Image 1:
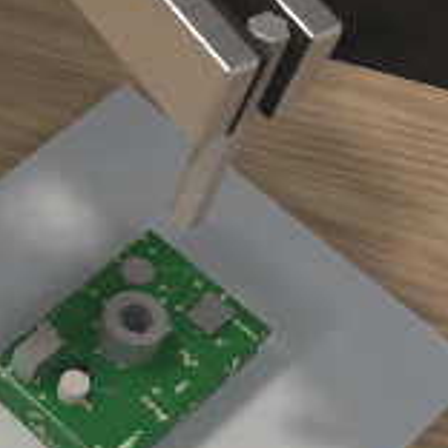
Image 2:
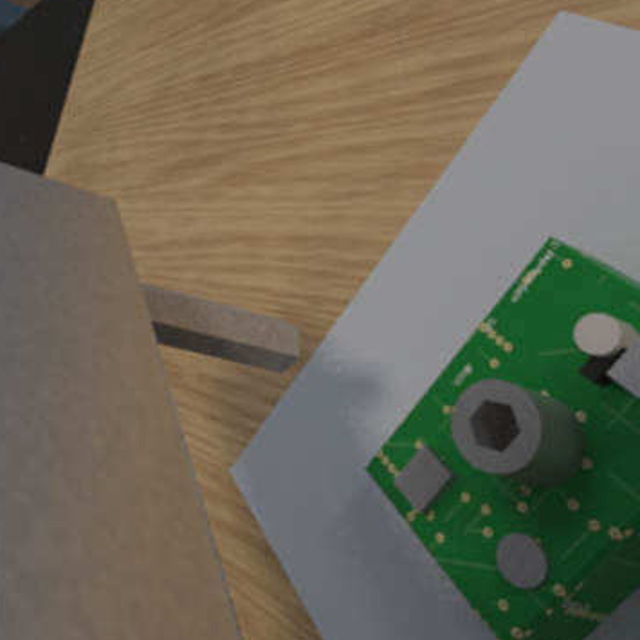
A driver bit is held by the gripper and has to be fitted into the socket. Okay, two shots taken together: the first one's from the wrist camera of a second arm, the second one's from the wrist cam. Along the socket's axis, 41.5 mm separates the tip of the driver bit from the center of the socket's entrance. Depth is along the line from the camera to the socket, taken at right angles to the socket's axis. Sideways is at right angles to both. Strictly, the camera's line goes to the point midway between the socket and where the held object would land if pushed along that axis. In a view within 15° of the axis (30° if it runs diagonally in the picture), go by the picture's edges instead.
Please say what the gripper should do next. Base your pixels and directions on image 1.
Swing the driver bit's rear end 3° to the near side, pivoting on its leading end. Twist it 14° counterclockwise, as seen from its rear end. Move the driver bit 1.5 mm to the far side. Then guide it straight in.

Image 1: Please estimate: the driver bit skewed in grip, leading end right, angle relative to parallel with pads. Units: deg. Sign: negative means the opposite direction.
0

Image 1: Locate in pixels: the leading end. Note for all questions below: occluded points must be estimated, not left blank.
(184, 216)

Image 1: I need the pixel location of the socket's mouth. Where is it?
(136, 317)

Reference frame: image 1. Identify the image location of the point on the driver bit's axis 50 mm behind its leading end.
(265, 36)

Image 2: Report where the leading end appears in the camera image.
(284, 346)

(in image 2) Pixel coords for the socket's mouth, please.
(493, 425)

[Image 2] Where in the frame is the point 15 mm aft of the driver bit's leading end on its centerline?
(192, 323)

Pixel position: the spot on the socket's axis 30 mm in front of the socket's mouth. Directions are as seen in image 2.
(344, 377)

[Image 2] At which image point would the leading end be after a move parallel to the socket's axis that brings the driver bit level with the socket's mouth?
(498, 416)

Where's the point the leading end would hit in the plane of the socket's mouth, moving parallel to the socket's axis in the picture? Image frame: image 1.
(133, 322)

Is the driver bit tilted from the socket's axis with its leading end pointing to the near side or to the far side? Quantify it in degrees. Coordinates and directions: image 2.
far side, 1°

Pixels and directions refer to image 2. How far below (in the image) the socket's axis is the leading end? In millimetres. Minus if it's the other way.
-1.5

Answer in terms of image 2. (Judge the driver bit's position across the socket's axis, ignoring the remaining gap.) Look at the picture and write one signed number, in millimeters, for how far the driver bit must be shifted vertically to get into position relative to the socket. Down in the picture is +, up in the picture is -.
+1.5 mm
